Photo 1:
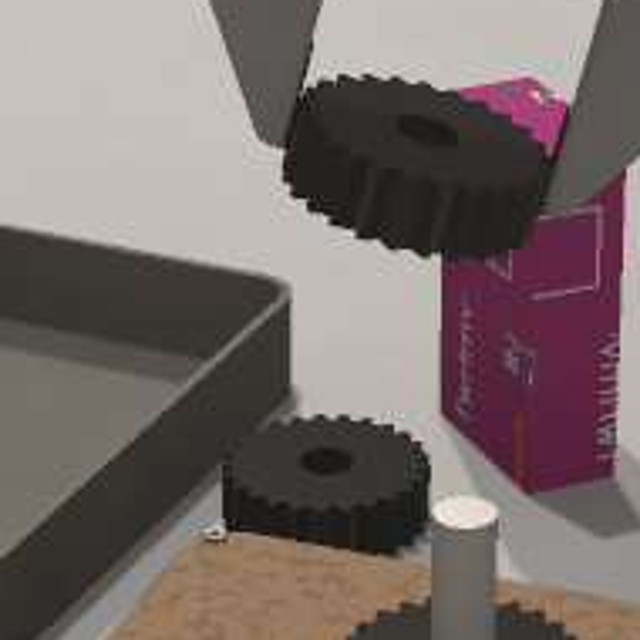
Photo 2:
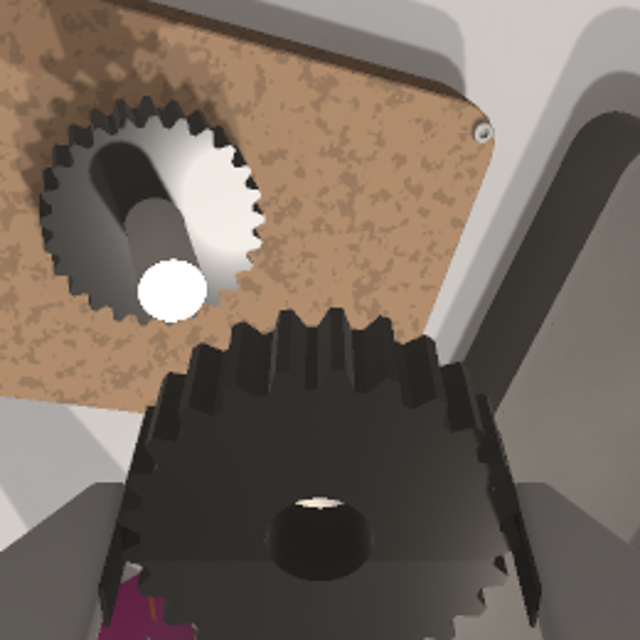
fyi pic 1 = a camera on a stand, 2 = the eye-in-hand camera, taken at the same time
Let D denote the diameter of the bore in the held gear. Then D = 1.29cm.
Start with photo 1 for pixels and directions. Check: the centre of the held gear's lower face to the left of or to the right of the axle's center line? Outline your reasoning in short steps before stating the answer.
Leading end at [406, 200], axle at [465, 512]
Gap along the axis ≈ 66.1 mm
Pushed straight on, it lands at [402, 523]
Its miss has a component of 62.3 px to the left
Scale that way ≈ 5.3 px/mm
Offset = 62.3 / 5.3 = 11.8 mm
Answer: left
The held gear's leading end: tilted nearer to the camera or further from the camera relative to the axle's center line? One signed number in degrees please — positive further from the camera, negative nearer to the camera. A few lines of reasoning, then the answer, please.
Leading end at [406, 200]
10 mm back along its center line: [420, 151]
If it were straight, that would be at [407, 149]
The difference has a component of 0.2 px nearer to the camera
At about 2.12 px/mm, that's 0.2 / 2.12 = 0.1 mm
Its tail end leans asin(0.1 / 10) = 1° that way, so its leading end points further from the camera
Answer: 1
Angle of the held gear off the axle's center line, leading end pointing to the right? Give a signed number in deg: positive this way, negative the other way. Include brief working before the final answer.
Leading end at [406, 200]
10 mm back along its center line: [420, 151]
If it were straight, that would be at [407, 149]
The difference has a component of 13.5 px to the right
At about 5.54 px/mm, that's 13.5 / 5.54 = 2.4 mm
Its tail end leans asin(2.4 / 10) = 14° that way, so its leading end points to the left
Answer: -14
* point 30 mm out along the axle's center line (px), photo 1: [468, 369]
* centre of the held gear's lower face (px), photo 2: [319, 469]
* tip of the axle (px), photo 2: [172, 291]
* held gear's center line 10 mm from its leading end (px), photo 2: [319, 518]
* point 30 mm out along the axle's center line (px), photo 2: [194, 372]
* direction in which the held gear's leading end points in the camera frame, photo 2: [0.00, -0.56, 0.83]
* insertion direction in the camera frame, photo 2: [-0.24, -0.54, 0.80]
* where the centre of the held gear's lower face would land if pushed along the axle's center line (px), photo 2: [233, 261]
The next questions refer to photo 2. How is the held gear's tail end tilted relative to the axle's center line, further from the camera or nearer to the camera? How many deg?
3 deg nearer
